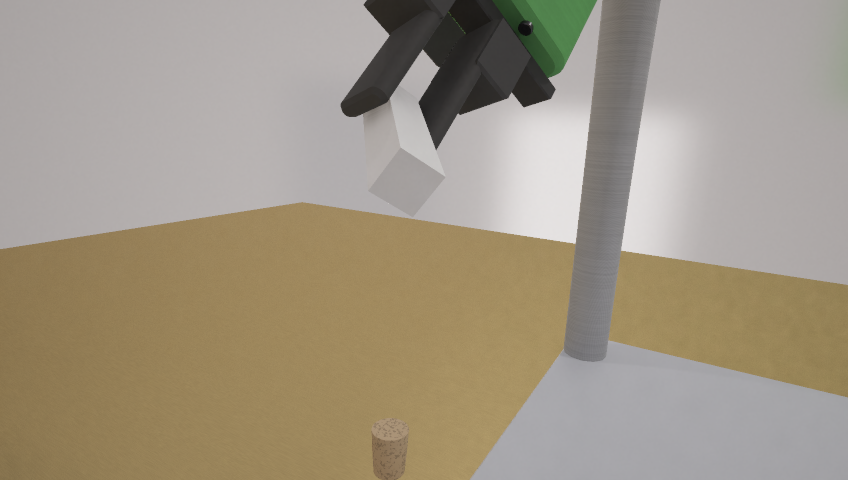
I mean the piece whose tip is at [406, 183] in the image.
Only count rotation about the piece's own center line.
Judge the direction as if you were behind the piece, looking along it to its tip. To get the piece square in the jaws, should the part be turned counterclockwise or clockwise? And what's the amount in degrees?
12 degrees counterclockwise

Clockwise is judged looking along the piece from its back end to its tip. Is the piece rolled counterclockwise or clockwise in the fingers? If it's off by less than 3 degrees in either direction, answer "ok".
clockwise

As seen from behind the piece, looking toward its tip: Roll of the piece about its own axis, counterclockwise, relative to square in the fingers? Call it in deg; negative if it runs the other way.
-12
